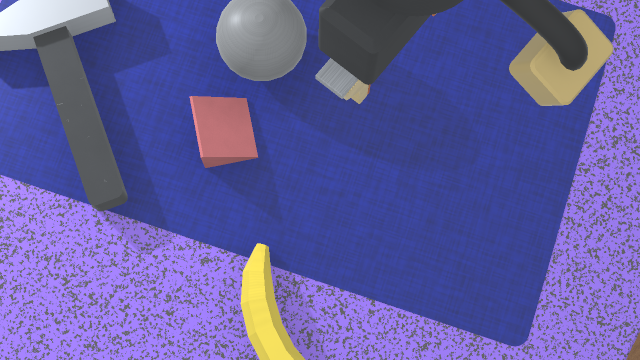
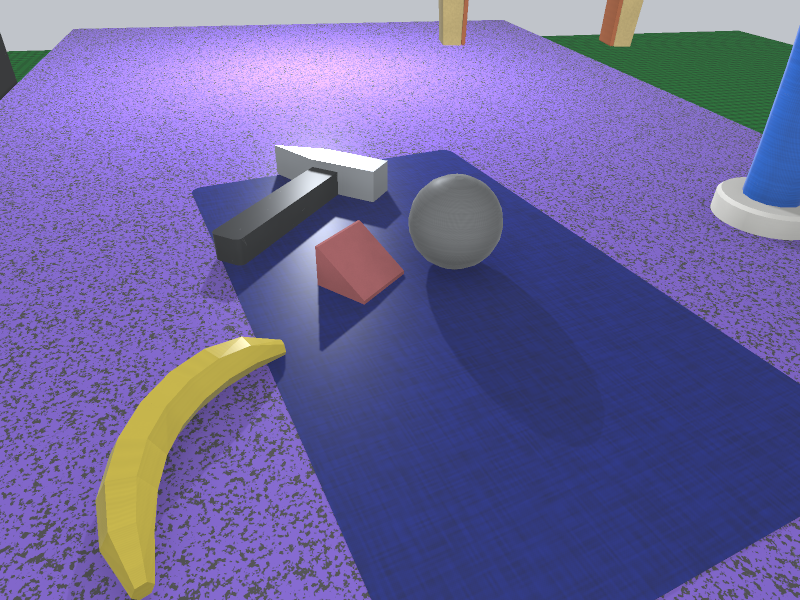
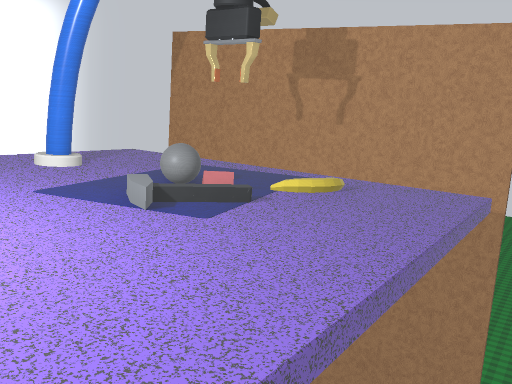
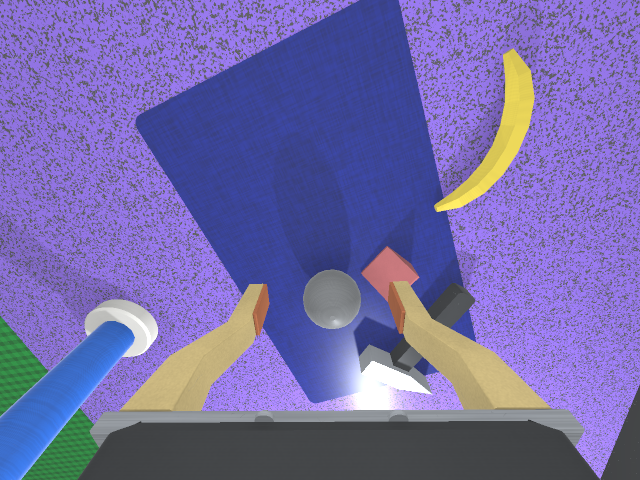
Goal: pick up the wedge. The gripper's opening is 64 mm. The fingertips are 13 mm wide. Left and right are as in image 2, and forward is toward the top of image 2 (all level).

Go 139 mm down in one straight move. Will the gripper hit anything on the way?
No
